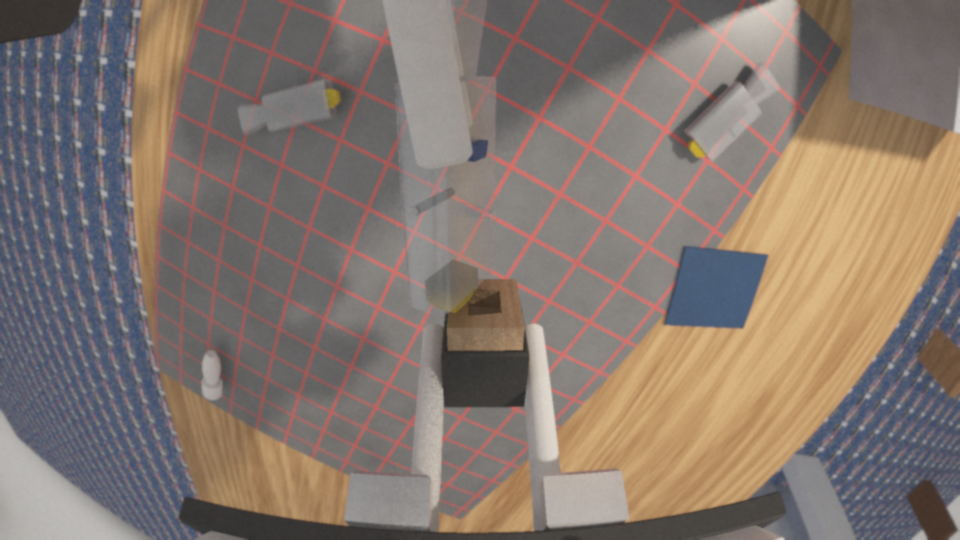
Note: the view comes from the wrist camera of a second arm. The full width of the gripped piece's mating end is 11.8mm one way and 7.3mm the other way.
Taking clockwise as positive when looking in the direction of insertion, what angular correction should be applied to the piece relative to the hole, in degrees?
-29°

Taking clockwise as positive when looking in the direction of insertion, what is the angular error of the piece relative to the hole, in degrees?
29°

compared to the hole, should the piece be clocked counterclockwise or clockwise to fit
counterclockwise

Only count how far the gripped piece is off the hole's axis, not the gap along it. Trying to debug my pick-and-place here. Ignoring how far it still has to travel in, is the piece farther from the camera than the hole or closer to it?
Closer

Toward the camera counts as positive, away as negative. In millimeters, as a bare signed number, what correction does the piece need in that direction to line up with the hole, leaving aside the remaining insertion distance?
-1.5

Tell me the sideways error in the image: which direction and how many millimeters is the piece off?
Left, 7.2 mm

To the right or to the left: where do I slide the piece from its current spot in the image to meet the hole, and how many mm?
To the right, 7.2 mm
